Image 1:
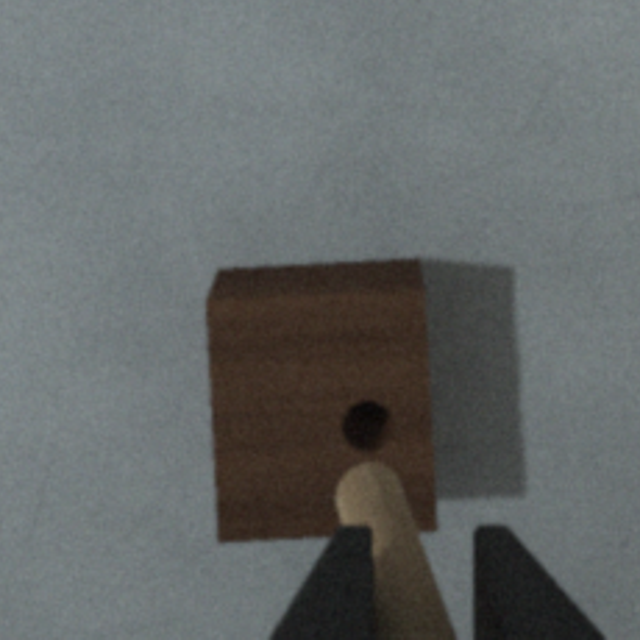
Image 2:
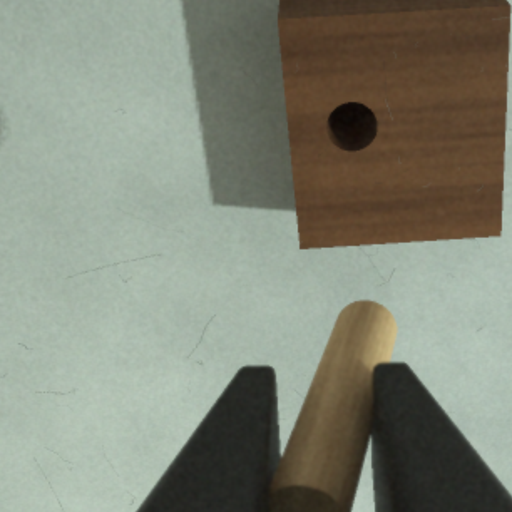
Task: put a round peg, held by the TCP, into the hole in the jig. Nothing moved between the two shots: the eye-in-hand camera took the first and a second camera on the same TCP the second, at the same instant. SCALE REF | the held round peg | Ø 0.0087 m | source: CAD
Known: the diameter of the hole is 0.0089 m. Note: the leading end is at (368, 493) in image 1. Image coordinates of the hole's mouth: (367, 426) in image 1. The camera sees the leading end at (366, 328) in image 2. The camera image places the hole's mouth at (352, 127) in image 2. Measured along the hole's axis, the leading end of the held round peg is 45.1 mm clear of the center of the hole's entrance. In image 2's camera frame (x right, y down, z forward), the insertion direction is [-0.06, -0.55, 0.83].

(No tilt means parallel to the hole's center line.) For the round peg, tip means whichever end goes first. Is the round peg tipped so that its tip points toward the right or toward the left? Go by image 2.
Its tip points toward the right.
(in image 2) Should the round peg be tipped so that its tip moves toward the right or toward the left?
Its tip should move toward the left.
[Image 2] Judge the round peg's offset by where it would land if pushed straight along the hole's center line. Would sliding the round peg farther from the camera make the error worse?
Yes
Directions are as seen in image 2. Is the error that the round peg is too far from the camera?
Yes
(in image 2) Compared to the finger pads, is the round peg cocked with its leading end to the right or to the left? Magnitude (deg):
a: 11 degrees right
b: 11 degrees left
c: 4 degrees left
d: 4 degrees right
a
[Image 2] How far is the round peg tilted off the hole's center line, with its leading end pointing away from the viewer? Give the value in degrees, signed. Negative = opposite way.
+7
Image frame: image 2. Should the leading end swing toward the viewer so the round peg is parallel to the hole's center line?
yes
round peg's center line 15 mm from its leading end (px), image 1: (393, 573)
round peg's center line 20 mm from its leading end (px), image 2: (342, 401)
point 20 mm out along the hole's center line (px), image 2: (357, 172)
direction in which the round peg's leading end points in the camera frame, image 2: [0.14, -0.46, 0.88]
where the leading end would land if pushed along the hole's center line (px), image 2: (353, 195)
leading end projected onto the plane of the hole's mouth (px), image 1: (366, 351)
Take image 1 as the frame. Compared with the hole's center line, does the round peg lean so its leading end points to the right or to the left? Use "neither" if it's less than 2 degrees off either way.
left
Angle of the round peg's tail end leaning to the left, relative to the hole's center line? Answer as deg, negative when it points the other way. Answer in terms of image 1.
-11
